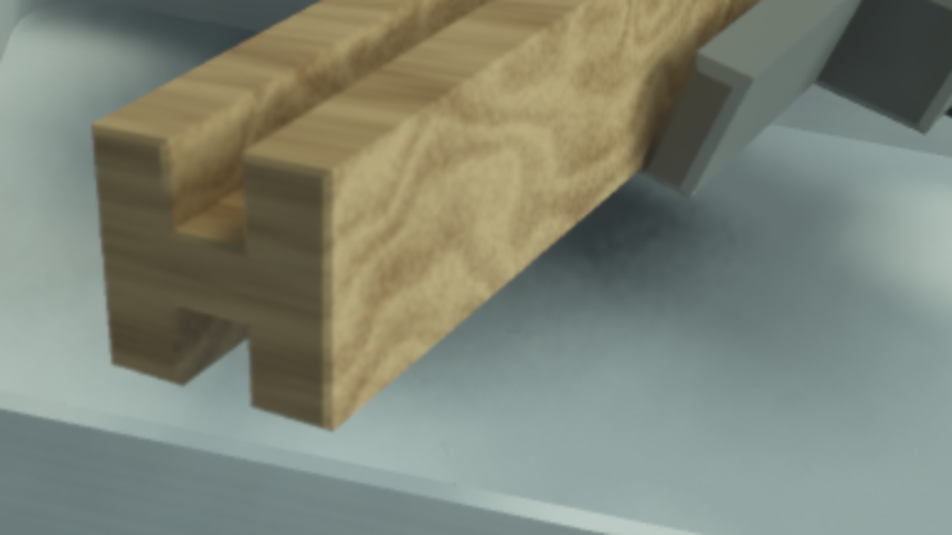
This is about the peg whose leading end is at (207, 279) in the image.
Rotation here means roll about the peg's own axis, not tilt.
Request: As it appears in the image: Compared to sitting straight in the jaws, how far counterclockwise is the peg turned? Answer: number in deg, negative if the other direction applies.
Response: 19
